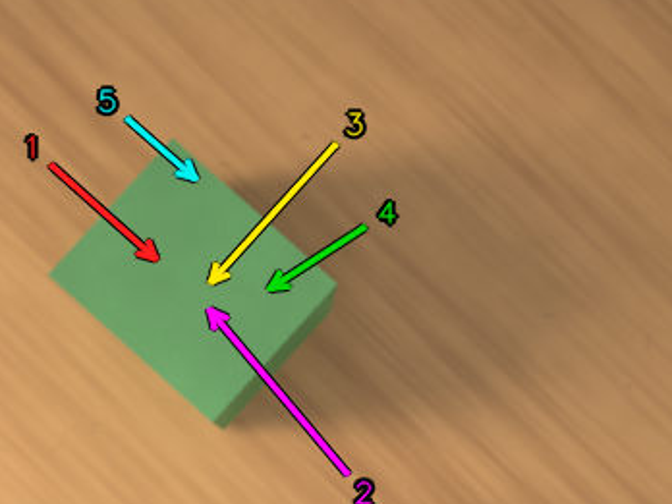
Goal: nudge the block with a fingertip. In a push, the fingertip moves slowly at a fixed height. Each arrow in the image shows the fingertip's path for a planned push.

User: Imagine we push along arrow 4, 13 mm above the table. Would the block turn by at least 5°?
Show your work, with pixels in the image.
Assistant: The push goes from (363, 227) to (270, 288).
In the image, it goes mostly left.
The center of mass is at (200, 294). Projected to the push's height, it's at (202, 300).
The push's line passes below the center of mass.
Pushing left, below the center of mass, turns it clockwise.
Answer: Yes
